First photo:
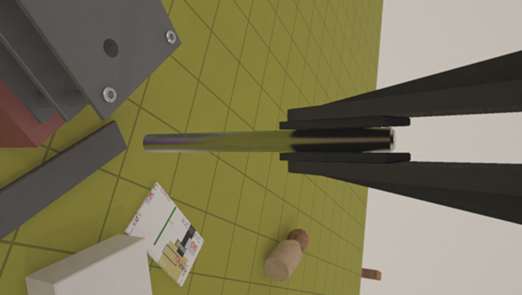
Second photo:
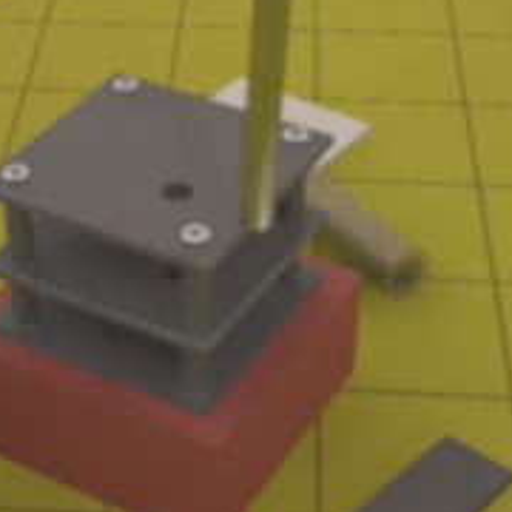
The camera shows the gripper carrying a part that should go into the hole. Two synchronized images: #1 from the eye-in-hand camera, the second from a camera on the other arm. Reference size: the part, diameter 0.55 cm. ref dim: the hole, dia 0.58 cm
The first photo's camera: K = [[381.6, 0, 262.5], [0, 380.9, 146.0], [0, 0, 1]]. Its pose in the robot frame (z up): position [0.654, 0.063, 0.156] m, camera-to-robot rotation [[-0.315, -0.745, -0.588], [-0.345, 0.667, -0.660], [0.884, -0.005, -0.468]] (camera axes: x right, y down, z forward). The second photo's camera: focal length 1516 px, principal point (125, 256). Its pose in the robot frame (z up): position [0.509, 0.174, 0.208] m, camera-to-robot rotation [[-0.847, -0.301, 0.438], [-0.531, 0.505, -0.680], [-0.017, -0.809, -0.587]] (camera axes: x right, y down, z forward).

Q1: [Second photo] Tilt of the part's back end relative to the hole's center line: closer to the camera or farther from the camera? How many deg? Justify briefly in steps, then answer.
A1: If it were straight, the part would be seen about 55° from end-on
It's seen about 56° from end-on
Its back end leans 56 - 55 = 1° farther from the camera, so its leading end points closer to the camera
Answer: 1° farther
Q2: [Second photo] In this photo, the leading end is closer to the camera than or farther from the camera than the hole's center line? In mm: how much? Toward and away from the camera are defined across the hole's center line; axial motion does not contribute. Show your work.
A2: The second photo: leading end at (254, 224), hole at (177, 191)
The first photo: leading end at (147, 143), hole at (111, 48)
Let g be the gap along the axis, d the offset away from the second photo's camera, and s the offset to the right in the second photo
s ≈ 12.9 mm
In the second photo it looks -5.1 mm out along the axis: 0.83 g + 0.55 d - 0.02 s = -5.1
In the first photo it looks 28.8 mm across the axis (down is positive): -0.77 d + 0.64 s = 28.8
Solving: g = 11.8 mm, d = -26.7 mm
Answer: 26.7 mm closer
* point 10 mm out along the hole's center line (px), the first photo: (134, 43)
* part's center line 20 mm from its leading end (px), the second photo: (263, 114)
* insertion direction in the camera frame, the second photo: [0.02, 0.81, 0.59]
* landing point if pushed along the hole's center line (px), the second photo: (251, 284)
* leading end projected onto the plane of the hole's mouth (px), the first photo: (119, 143)
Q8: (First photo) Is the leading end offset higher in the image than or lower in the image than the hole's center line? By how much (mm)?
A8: 29.6 mm lower
